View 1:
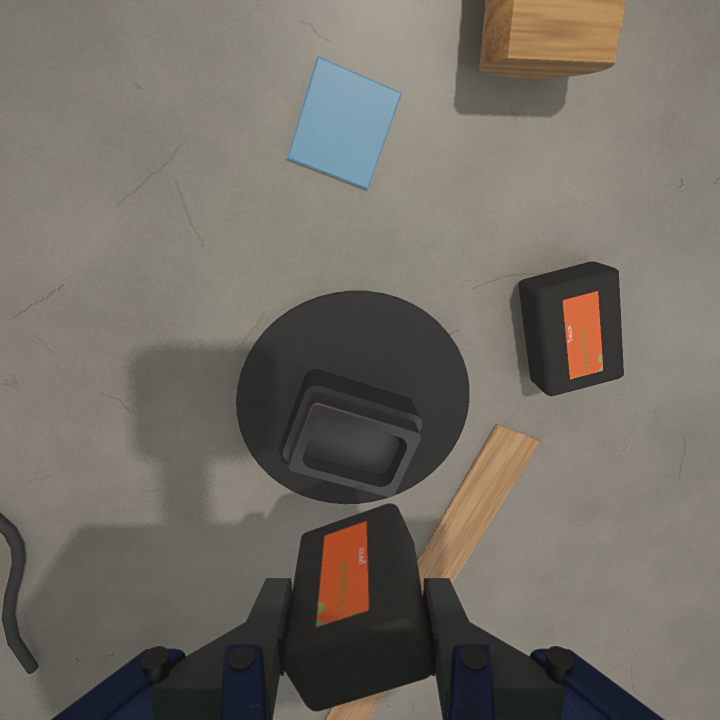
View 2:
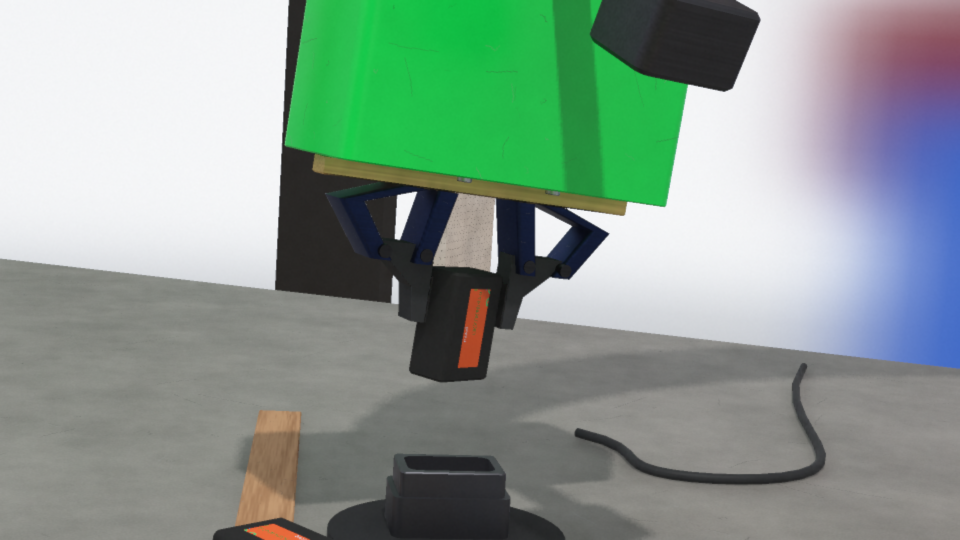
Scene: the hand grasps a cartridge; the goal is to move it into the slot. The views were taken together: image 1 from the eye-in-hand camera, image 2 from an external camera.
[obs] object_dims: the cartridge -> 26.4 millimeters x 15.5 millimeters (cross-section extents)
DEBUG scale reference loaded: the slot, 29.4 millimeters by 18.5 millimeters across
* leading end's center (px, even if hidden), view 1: [357, 539]
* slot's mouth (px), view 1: [355, 452]
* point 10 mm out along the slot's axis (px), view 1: [358, 471]
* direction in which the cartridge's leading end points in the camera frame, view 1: [0.00, -0.32, 0.95]
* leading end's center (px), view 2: [447, 376]
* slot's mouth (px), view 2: [449, 463]
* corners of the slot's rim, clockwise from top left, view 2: [402, 455], [487, 457], [497, 471], [408, 469]
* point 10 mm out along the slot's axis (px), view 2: [451, 434]
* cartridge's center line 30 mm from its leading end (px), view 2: [461, 289]
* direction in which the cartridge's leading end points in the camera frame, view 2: [-0.16, 0.98, 0.10]
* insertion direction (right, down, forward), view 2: [-0.06, 0.99, 0.11]
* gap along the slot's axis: 28 mm
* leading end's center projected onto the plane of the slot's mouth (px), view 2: [442, 457]
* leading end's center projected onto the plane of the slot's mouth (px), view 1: [349, 476]
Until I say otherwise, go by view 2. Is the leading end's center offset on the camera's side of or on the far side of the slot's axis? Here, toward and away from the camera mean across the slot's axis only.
far side
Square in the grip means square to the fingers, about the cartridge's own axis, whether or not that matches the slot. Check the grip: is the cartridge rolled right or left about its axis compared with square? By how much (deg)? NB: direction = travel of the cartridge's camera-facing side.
right, 22.6°
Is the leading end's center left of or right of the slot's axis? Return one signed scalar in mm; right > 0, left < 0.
-2
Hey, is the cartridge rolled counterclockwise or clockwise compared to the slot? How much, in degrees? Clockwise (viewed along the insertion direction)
counterclockwise, 43.4°
